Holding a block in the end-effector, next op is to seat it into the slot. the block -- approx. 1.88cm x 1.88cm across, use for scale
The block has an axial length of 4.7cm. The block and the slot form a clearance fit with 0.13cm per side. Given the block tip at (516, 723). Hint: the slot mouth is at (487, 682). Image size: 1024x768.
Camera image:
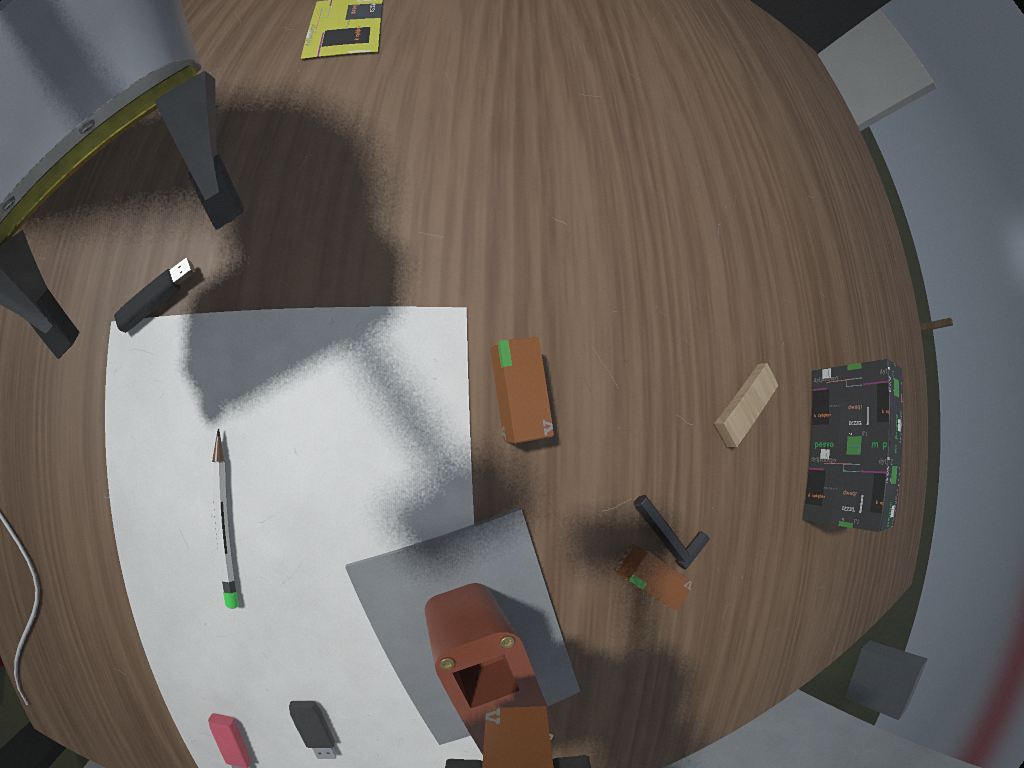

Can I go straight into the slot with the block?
Not yet. Tilt the block's tail end 16 degrees right, pivoting on its tip. Twist it 15 degrees counterclockwise, as seen from its tail end. Shift the block 3.6 mm left and 1.7 mm away from the camera. Then slide it straight in.
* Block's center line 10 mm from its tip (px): (517, 744)
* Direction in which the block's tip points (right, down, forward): [0.00, 0.00, 1.00]
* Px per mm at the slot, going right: 2.5
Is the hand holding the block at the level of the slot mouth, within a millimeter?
No
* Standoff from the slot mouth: 30.1 mm
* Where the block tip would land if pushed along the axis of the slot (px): (494, 676)
